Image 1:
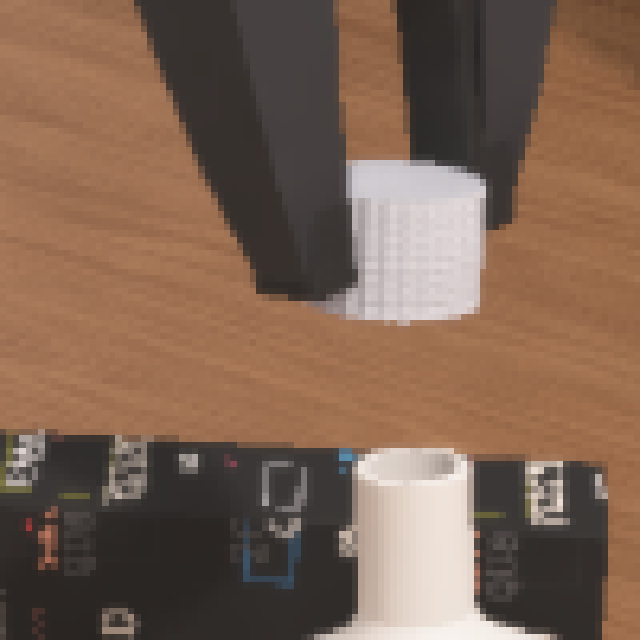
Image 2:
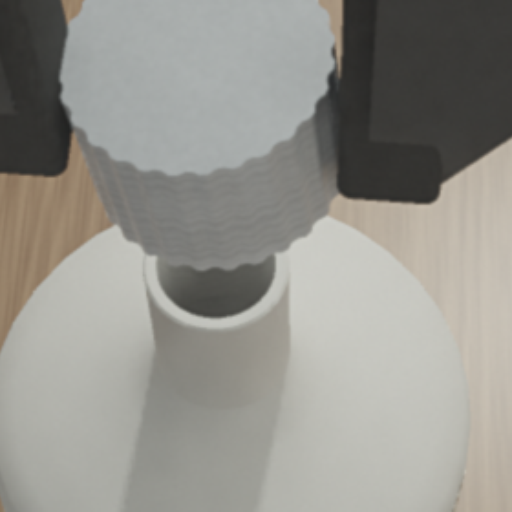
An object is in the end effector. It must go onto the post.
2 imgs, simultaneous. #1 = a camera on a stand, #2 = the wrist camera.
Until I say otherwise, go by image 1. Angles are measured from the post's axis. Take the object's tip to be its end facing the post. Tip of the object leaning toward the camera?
Yes
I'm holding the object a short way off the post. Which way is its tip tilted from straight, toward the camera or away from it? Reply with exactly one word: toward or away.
toward
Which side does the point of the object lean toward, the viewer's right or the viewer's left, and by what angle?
The viewer's left, 4°
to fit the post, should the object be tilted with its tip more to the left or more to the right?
right
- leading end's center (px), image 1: (390, 298)
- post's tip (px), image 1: (412, 465)
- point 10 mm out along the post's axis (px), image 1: (409, 385)
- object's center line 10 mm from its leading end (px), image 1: (393, 215)
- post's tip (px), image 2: (216, 264)
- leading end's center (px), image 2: (220, 158)
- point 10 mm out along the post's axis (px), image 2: (211, 211)
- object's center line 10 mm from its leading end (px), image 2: (203, 87)
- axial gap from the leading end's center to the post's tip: 20.9 mm
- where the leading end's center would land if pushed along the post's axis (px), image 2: (229, 277)
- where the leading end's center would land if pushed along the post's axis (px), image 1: (396, 467)
